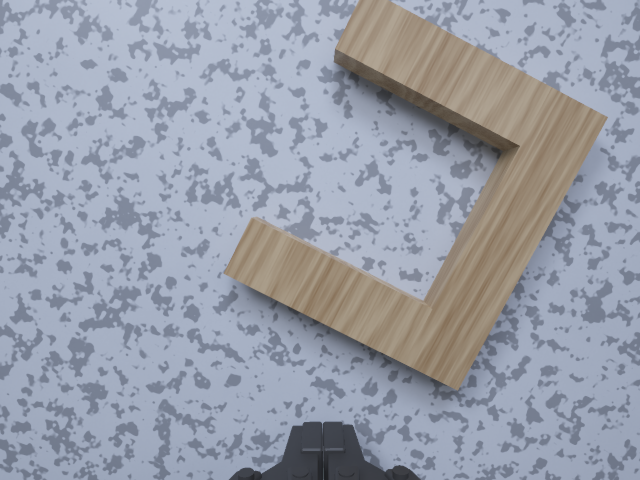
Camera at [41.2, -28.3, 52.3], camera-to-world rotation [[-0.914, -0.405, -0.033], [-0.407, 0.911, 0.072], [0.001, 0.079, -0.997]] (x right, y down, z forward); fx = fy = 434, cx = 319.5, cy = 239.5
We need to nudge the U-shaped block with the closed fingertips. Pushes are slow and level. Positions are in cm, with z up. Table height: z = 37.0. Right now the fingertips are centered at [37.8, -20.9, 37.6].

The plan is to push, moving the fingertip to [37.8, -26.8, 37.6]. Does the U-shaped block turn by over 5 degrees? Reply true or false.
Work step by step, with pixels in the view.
The push goes from [322, 438] to [392, 286].
In the view, it goes mostly up.
The center of mass is at [431, 208].
The push's line passes through the center of mass.
Pushing up, through the center of mass, slides it with almost no turn.
Answer: false

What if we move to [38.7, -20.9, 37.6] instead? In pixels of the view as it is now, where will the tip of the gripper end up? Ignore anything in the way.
[300, 429]
